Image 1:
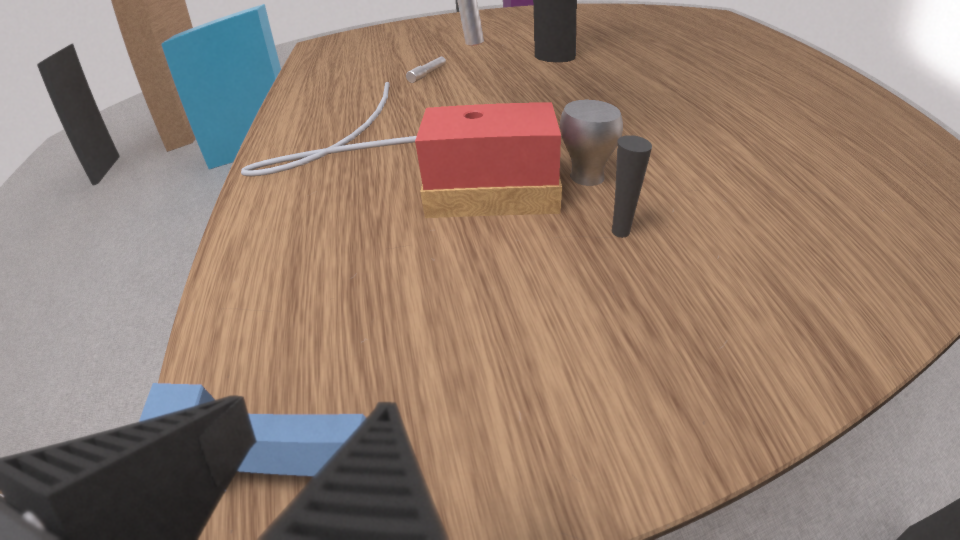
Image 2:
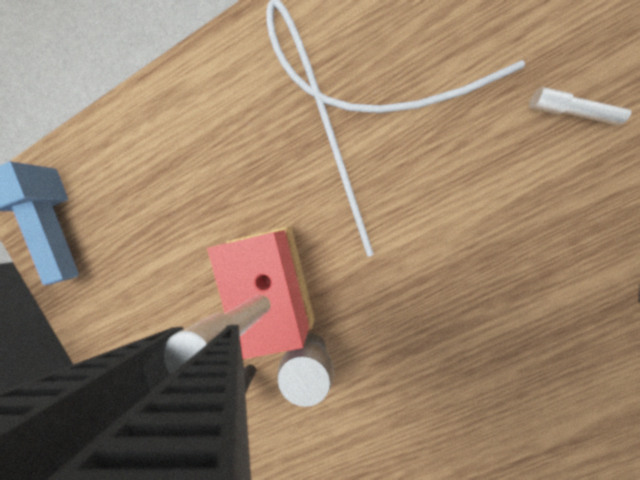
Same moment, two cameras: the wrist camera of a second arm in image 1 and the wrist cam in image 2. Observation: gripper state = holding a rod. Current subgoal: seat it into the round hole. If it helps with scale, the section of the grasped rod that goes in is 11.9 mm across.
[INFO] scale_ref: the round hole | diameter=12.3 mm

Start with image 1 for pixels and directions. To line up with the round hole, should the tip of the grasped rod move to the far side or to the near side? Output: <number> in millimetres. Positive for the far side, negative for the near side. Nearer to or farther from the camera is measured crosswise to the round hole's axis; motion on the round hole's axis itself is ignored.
-13
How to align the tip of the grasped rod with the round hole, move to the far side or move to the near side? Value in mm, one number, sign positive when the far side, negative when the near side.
-13
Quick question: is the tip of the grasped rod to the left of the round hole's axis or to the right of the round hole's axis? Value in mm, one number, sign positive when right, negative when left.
5
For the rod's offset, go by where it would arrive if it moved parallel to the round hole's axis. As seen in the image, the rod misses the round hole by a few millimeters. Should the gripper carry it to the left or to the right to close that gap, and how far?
To the left, 5 mm
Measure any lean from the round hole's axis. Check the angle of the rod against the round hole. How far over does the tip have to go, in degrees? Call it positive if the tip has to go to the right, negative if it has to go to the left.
-5°
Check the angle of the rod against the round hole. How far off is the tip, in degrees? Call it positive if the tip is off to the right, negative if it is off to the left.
+5°
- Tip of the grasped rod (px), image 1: (475, 43)
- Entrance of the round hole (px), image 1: (473, 114)
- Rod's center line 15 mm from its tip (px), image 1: (471, 22)
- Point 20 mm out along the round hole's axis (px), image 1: (471, 86)
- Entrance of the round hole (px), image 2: (262, 282)
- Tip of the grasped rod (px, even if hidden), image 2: (261, 304)
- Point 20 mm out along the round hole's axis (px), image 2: (253, 290)
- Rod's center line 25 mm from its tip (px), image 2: (242, 317)
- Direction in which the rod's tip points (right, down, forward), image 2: [0.13, 0.00, 0.99]
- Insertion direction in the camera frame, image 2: [0.09, -0.09, 0.99]
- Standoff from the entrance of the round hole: 46 mm
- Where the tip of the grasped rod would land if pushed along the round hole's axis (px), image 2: (280, 284)
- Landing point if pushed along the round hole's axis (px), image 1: (479, 106)
